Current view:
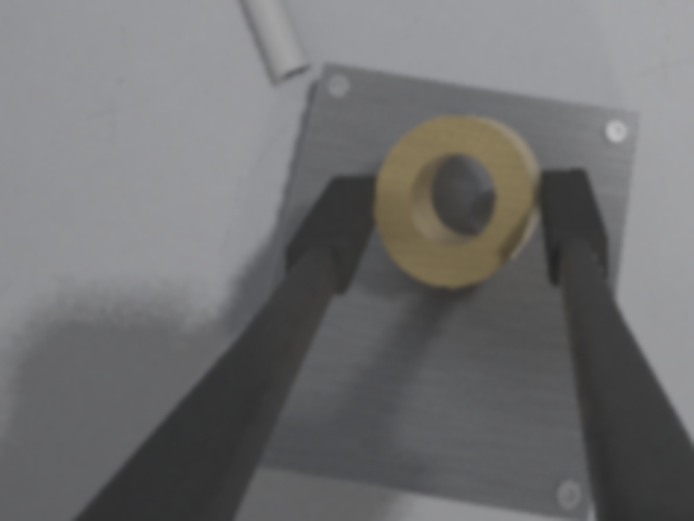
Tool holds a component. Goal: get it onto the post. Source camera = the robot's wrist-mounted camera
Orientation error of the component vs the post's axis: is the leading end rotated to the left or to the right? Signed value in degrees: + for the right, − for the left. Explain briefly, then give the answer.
Leading end at x=469, y=192
10 mm back along its center line: x=459, y=196
If it were straight, that would be at x=466, y=193
The difference has a component of 6.5 px to the left
At about 5.09 px/mm, that's 6.5 / 5.09 = 1.3 mm
Its tail end leans asin(1.3 / 10) = 7° that way, so its leading end points to the right
Final answer: +7
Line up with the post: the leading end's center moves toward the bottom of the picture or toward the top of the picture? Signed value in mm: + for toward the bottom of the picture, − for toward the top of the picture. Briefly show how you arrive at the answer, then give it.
Leading end at x=469, y=192, post at x=490, y=213
Gap along the axis ≈ 5.2 mm
Pushed straight on, it lands at x=471, y=192
Its miss has a component of 21.8 px toward the top of the picture
Scale that way ≈ 5.0 px/mm
Offset = 21.8 / 5.0 = 4.4 mm
Final answer: +4.4
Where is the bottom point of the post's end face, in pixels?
x=490, y=229
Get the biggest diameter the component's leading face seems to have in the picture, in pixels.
155 px
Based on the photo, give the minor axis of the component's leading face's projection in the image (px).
143 px
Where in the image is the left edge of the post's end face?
x=476, y=213
